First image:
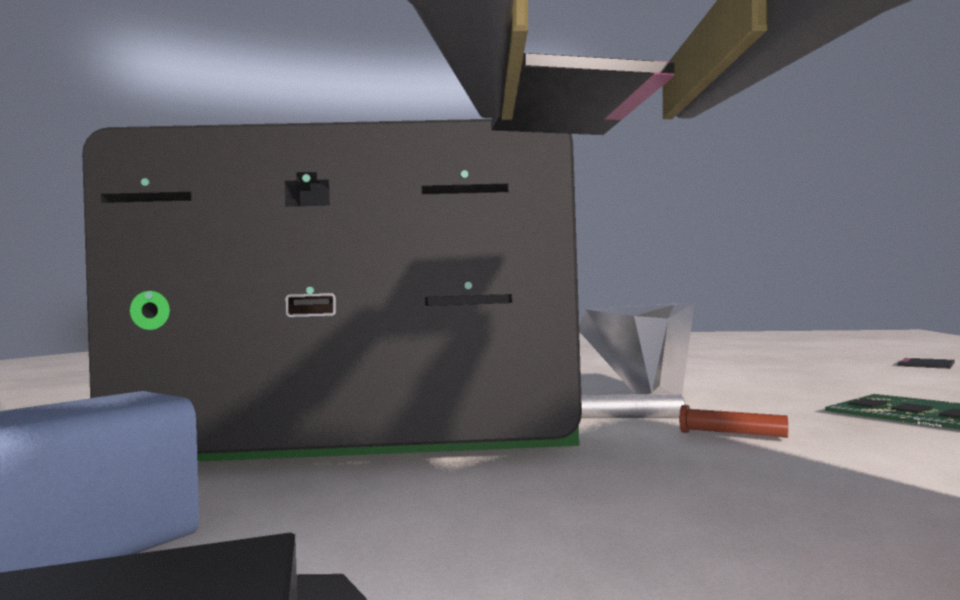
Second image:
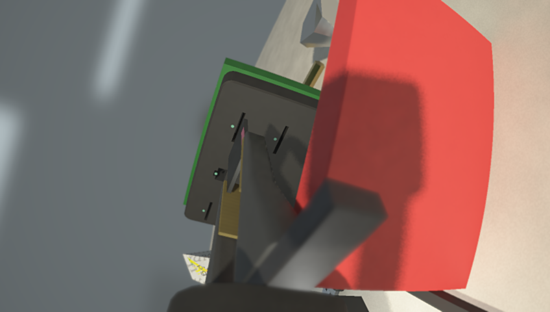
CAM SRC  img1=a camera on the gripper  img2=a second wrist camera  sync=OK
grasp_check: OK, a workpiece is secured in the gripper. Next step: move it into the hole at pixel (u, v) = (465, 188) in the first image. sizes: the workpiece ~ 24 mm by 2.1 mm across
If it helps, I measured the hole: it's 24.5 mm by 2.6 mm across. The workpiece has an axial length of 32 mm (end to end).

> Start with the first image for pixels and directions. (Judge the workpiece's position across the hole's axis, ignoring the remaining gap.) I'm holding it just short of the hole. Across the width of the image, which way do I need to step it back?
To the left.

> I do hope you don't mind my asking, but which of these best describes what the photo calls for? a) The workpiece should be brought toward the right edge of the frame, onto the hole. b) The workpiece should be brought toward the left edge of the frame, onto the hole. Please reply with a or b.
b

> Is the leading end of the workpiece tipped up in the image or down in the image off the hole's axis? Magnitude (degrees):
0°

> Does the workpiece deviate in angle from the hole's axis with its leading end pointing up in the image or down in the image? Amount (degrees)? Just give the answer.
0°

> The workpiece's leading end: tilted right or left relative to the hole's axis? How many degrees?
6° left

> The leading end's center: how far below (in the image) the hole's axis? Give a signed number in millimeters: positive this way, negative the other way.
-4.7

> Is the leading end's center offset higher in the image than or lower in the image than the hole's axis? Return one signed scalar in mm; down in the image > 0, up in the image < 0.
-4.7
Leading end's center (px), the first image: (547, 128)
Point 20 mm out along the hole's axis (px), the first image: (465, 172)
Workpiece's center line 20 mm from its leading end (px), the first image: (577, 92)
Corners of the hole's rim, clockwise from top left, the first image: (421, 185), (508, 183), (508, 192), (421, 194)
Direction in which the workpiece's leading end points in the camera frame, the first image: [-0.14, 0.00, 0.99]
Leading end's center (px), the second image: (237, 138)
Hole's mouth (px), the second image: (238, 127)
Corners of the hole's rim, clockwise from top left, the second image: (242, 112), (245, 113), (234, 142), (231, 141)
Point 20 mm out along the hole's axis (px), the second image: (237, 144)
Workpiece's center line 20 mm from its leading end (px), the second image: (237, 157)
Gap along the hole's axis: 40.7 mm
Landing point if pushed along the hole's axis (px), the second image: (240, 104)
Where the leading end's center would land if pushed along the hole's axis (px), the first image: (525, 172)

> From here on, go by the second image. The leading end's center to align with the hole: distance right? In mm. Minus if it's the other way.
-0.1

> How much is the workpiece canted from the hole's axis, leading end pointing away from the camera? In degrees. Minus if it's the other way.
6

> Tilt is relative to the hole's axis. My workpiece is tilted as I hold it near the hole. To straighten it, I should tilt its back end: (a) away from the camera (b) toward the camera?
a
